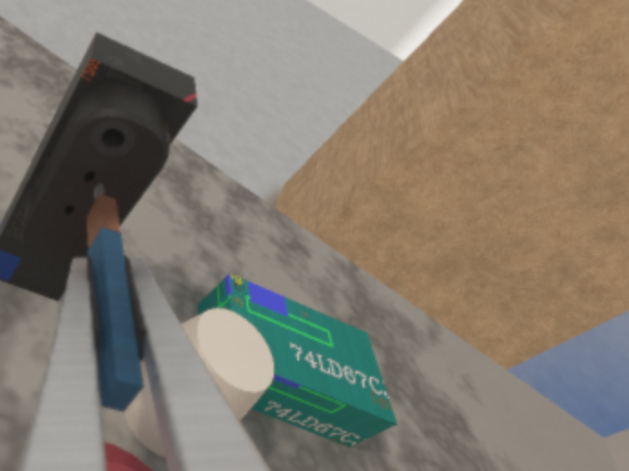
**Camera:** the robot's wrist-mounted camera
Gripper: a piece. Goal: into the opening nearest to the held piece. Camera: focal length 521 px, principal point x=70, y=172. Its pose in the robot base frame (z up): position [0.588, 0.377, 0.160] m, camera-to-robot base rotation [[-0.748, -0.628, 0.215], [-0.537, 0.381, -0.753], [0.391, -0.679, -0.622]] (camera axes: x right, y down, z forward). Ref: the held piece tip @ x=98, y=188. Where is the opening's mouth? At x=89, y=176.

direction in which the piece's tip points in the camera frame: [-0.02, -0.55, 0.84]
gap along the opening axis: 3 mm
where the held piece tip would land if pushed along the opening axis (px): x=99, y=180
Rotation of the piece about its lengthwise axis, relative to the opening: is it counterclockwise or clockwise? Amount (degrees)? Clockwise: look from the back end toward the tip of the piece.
Hard to tell from this view: probably between 10° clockwise and 30° counterclockwise. A closer look or another angle would help.
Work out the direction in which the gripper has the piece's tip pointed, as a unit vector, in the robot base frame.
[0.54, -0.83, -0.15]
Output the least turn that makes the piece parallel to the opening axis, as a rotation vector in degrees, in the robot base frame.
[-8, -4, -5]
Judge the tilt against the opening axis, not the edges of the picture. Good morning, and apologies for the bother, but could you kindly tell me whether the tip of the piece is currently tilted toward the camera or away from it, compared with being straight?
Away
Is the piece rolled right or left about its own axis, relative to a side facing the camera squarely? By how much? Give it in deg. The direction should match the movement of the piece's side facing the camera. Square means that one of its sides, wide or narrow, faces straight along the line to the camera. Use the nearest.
Hard to tell from this view: somewhere between 6° left and 33° right. I'd look again from closer, or from another side.
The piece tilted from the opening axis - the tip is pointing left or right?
left
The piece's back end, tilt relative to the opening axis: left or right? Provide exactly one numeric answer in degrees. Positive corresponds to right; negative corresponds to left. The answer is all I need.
7
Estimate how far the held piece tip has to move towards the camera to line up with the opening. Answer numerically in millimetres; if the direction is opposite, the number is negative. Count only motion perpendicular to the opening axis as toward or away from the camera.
1
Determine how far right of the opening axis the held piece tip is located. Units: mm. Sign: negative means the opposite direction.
3
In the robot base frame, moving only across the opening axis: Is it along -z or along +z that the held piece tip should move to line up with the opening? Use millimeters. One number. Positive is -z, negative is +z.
0
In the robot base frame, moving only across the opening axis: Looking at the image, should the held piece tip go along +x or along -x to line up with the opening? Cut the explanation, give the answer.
+x
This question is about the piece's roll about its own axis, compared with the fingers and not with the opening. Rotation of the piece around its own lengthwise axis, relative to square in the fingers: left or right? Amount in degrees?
Unclear from this view: somewhere between 7° right and 47° right. A closer look or another angle would help.
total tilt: 10°
